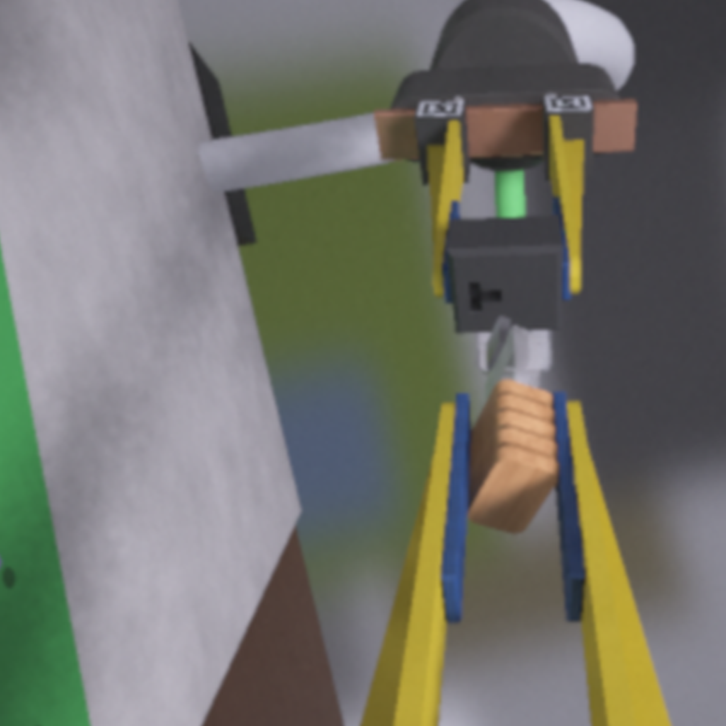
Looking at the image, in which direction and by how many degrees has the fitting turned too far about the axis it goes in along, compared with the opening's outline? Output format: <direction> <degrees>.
clockwise 25
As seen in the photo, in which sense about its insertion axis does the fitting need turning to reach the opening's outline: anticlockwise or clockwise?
anticlockwise
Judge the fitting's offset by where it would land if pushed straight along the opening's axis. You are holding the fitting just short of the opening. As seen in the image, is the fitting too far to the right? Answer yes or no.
Yes
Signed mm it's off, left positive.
-5.5 mm
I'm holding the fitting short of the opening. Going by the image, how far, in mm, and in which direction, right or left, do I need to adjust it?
5.5 mm, left
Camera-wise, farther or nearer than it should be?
Nearer
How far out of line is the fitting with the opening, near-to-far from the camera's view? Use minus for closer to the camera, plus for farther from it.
-4.0 mm
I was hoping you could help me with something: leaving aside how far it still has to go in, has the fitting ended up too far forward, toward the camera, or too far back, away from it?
forward
